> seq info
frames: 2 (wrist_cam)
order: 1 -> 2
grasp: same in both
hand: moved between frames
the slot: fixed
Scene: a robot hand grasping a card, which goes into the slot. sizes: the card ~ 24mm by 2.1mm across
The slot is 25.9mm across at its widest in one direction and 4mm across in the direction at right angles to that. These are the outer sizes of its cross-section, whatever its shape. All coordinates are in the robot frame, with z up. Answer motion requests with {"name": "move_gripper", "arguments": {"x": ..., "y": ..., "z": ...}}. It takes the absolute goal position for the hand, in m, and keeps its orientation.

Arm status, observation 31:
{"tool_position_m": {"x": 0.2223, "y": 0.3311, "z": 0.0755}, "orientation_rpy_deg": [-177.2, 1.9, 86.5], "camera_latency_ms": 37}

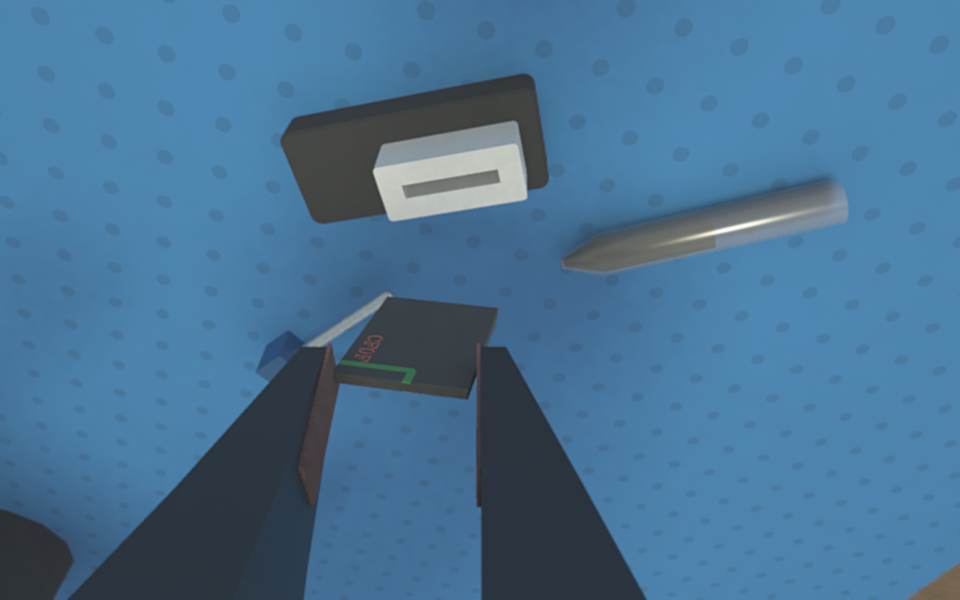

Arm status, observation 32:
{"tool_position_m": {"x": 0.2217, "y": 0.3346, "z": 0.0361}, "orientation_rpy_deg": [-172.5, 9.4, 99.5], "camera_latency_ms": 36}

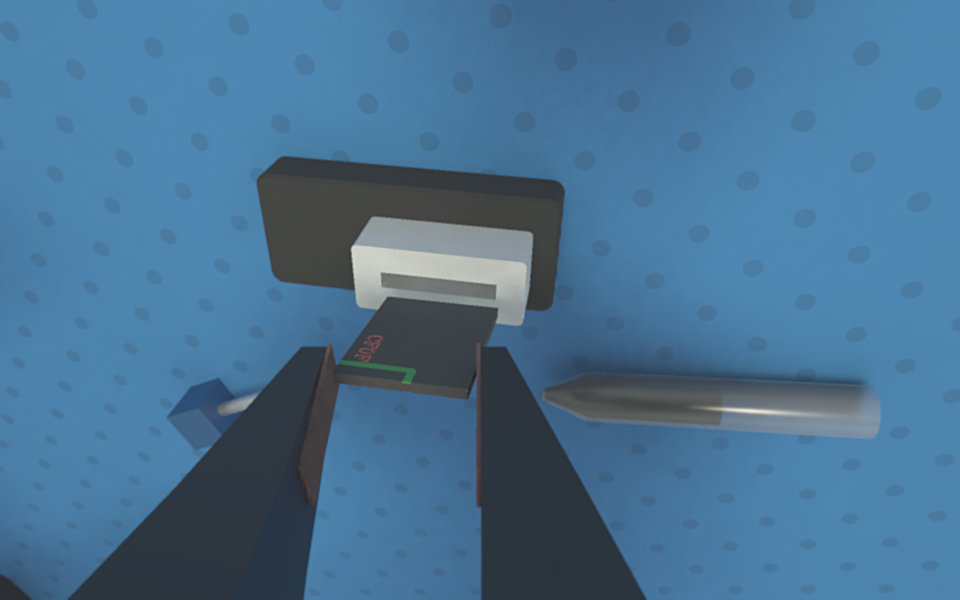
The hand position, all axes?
{"x": 0.2217, "y": 0.3346, "z": 0.0361}
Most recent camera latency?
36 ms
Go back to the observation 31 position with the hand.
{"name": "move_gripper", "arguments": {"x": 0.2223, "y": 0.3311, "z": 0.0755}}
